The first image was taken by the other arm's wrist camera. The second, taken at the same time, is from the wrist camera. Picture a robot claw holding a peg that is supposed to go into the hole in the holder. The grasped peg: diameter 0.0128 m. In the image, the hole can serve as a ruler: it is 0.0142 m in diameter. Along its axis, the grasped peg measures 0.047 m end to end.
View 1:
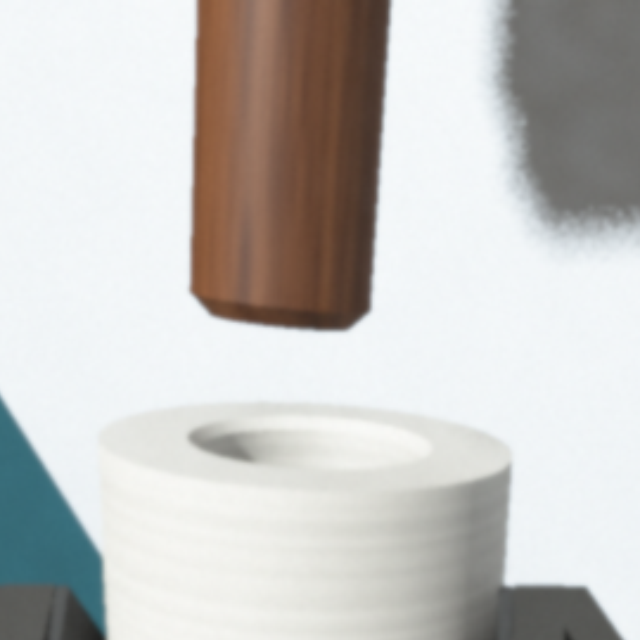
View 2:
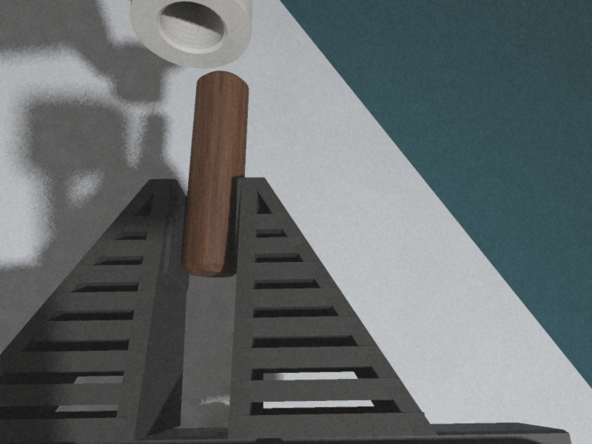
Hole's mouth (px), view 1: (311, 440)
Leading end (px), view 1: (280, 322)
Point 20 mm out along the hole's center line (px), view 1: (313, 108)
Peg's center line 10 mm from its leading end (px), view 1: (287, 174)
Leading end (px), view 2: (223, 82)
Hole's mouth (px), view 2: (192, 29)
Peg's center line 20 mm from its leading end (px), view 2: (218, 157)
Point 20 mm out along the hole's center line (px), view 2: (186, 105)
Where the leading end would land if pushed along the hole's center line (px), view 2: (224, 63)
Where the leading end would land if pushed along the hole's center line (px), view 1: (280, 402)

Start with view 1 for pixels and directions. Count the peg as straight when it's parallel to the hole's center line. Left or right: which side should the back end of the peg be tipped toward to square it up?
Left

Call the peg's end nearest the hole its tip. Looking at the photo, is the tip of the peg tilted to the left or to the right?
To the left.

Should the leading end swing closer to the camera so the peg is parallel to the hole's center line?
No

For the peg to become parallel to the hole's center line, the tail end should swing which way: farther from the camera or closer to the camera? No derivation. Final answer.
Closer

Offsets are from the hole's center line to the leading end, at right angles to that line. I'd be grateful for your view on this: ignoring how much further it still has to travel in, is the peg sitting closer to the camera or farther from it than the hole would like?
farther

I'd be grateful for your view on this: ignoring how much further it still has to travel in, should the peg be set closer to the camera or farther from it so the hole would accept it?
closer

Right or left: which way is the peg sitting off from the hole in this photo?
left

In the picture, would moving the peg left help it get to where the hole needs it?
No

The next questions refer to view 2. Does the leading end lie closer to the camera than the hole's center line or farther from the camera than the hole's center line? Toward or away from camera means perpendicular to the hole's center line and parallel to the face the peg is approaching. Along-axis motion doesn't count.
Farther

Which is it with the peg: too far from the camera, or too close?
Too far from the camera, 9.9 mm.

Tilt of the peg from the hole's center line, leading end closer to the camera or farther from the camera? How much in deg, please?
4° closer

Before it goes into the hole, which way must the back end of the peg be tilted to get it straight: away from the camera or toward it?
The back end must be tilted 4° toward the camera.
